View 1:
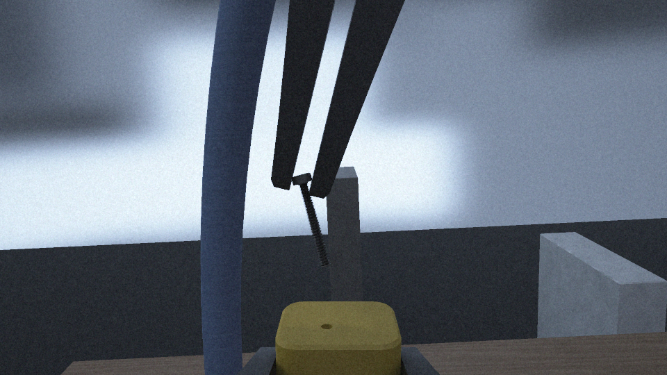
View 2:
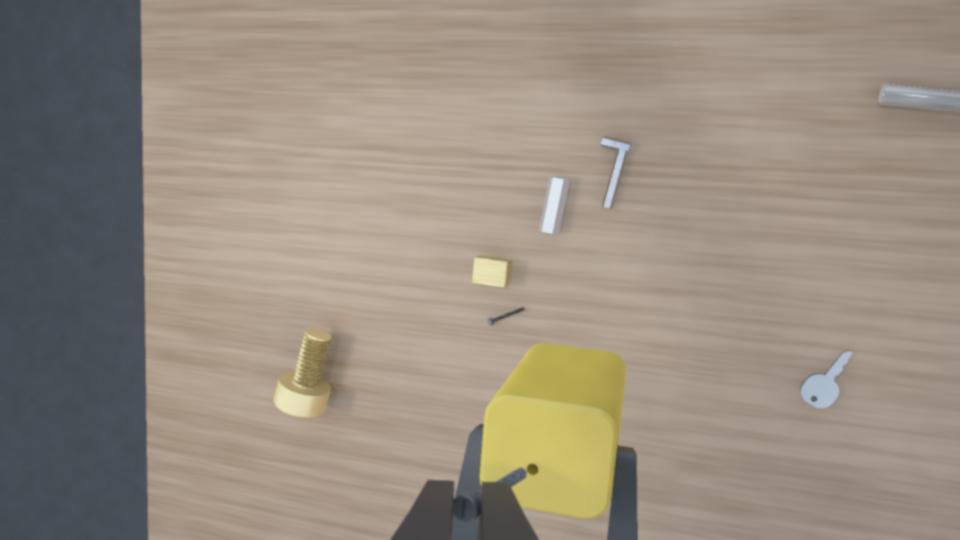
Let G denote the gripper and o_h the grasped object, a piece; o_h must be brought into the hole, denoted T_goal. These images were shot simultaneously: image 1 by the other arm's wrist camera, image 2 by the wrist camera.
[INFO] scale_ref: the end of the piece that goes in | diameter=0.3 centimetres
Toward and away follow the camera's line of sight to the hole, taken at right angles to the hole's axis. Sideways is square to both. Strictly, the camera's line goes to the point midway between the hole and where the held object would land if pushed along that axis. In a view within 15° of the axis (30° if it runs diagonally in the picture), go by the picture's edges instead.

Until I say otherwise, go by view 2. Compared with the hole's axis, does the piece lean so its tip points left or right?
right
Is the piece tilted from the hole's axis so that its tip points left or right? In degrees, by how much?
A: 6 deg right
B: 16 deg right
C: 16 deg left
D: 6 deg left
B
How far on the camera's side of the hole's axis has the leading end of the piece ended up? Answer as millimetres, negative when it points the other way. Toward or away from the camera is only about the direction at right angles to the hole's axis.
+5.4
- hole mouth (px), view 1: x=326, y=326
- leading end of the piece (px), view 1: x=325, y=265
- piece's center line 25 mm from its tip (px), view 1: x=302, y=182
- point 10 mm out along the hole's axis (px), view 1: x=326, y=292
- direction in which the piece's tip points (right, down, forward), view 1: [0.26, 0.96, 0.07]
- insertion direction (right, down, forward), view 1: [0.00, 0.99, 0.16]
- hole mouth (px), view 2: x=532, y=469
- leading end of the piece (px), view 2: x=521, y=473
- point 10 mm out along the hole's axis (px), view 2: x=525, y=485
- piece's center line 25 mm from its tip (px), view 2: x=469, y=505
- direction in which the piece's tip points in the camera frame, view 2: [0.47, 0.00, 0.88]
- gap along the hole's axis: 15.9 mm
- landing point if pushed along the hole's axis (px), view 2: x=533, y=447
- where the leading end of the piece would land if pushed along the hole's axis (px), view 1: x=326, y=317
